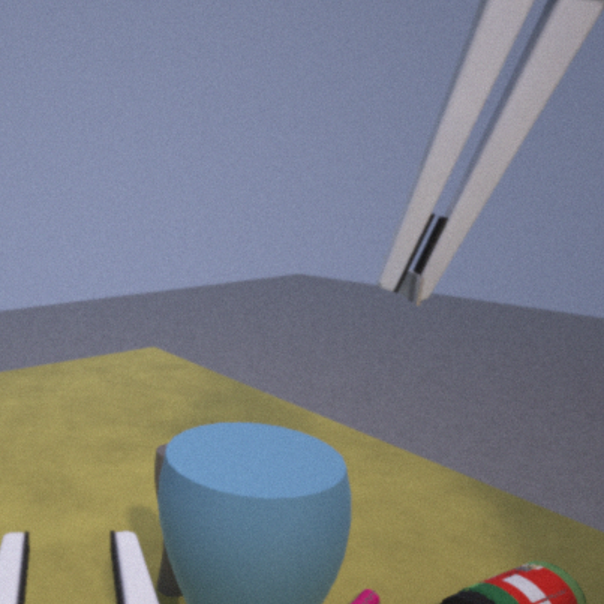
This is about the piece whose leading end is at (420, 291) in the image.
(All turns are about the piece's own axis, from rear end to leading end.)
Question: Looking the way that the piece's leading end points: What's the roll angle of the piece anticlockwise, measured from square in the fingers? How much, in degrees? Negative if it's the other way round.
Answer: -17

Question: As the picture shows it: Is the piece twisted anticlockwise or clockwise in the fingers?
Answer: anticlockwise

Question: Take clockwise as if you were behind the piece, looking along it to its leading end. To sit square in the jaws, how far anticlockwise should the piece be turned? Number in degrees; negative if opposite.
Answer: 17
